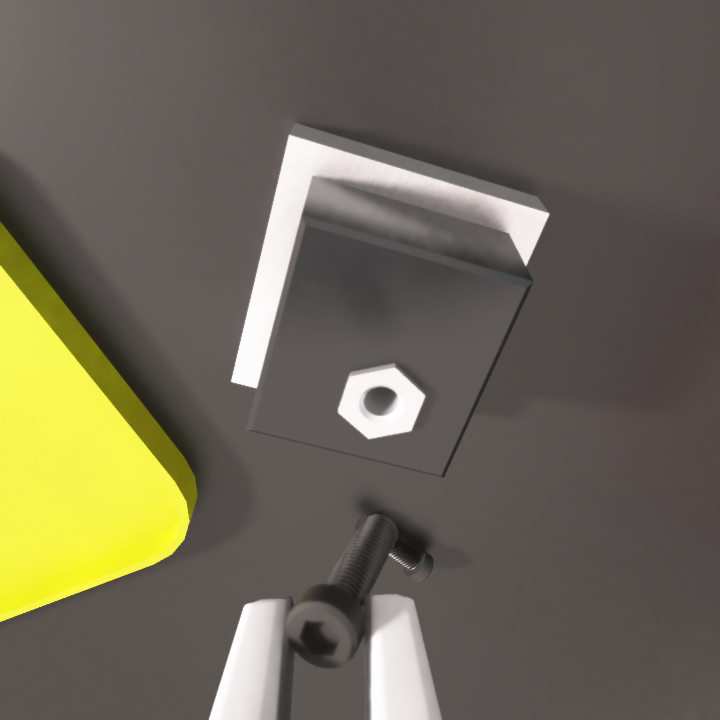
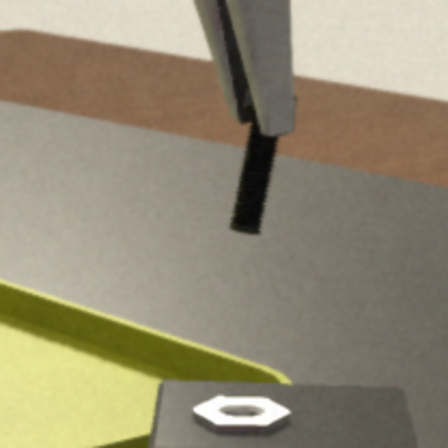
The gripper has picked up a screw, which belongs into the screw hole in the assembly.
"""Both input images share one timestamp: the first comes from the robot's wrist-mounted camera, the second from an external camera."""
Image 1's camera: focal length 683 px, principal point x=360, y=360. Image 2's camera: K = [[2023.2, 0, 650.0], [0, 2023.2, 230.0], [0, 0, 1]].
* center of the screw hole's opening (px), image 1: x=381, y=404
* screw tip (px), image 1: x=380, y=530
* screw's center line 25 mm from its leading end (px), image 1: x=324, y=629
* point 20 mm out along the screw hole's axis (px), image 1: x=382, y=468
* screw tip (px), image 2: x=244, y=231
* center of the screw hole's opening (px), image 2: x=241, y=410
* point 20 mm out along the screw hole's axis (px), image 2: x=246, y=306
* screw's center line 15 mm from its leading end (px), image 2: x=260, y=152
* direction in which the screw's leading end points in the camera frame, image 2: [-0.16, 0.97, -0.17]
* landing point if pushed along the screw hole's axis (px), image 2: x=236, y=409
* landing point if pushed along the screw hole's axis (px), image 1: x=378, y=408
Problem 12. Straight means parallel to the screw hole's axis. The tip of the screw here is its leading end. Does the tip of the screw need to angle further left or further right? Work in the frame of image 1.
Further left
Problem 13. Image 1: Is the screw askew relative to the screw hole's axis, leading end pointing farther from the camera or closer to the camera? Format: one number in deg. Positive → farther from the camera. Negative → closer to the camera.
15
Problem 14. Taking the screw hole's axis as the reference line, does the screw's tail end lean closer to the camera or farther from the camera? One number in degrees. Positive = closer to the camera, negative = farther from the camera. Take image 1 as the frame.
15
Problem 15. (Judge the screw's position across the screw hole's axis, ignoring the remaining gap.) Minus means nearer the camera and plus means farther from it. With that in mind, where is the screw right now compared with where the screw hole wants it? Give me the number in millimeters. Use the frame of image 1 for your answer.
+0.9 mm
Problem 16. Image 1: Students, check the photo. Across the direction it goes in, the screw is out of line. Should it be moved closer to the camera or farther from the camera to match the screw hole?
Closer
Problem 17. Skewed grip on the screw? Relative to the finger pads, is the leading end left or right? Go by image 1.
right
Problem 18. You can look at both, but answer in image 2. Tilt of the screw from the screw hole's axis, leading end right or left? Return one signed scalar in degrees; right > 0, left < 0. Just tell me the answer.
-8
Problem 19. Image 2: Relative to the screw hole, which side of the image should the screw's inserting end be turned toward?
Right
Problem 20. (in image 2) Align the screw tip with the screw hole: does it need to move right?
yes
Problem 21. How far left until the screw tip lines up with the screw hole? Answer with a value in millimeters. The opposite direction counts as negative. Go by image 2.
-1.0
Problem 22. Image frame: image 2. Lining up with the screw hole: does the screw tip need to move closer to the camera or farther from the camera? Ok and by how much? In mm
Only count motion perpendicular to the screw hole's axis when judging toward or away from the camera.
closer, 0.3 mm
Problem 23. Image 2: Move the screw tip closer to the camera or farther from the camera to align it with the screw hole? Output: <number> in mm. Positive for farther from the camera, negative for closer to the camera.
-0.3
